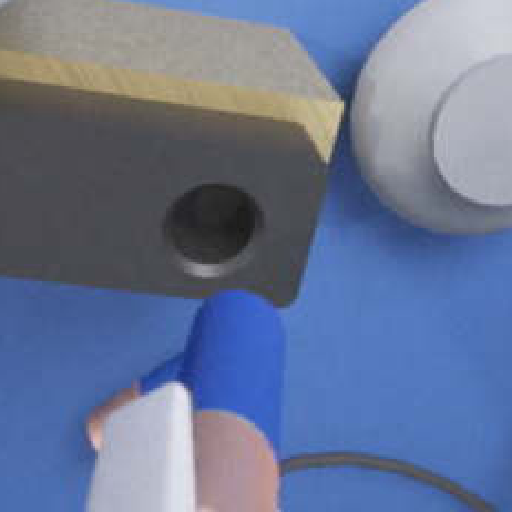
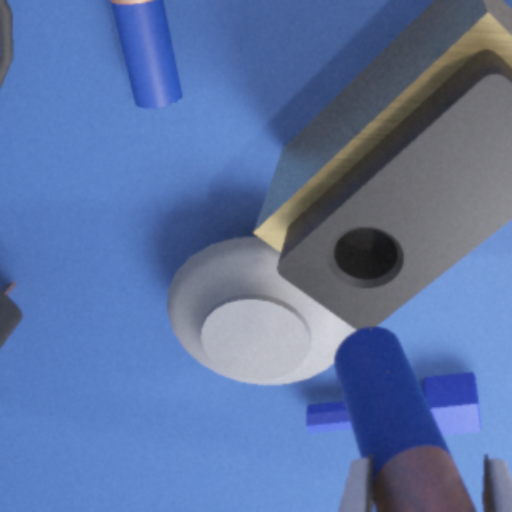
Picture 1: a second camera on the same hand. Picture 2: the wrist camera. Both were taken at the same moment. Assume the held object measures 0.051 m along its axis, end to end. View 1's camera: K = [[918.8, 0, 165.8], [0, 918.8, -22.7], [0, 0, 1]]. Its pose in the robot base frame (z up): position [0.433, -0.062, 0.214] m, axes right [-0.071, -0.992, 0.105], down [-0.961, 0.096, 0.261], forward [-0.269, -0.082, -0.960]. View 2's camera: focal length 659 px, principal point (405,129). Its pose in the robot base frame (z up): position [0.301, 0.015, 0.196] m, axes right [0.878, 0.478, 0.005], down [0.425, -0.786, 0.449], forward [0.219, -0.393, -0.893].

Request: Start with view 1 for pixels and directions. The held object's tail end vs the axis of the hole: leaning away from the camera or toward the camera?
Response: Toward
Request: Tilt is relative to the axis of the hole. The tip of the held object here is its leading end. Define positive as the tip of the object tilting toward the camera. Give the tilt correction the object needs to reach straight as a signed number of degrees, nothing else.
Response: 14
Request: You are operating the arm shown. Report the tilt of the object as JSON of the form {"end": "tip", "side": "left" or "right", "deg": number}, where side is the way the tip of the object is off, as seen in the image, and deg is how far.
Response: {"end": "tip", "side": "right", "deg": 12}
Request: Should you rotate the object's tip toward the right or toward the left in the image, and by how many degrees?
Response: Toward the left, 12°
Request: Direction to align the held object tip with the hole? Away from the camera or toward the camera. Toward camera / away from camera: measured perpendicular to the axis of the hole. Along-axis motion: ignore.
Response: Away
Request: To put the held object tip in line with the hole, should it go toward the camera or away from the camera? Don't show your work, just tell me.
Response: Away
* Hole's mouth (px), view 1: (213,230)
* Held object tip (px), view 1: (238,334)
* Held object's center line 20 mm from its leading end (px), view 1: (225,408)
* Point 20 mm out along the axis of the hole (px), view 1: (232,294)
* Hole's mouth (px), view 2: (365,258)
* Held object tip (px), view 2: (367,354)
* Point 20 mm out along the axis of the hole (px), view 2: (361,314)
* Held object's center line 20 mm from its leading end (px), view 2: (393,424)
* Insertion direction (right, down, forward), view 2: [-0.01, -0.45, 0.89]
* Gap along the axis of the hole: 32 mm
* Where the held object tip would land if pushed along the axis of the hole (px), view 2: (373,257)
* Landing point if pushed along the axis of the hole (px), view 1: (206,223)
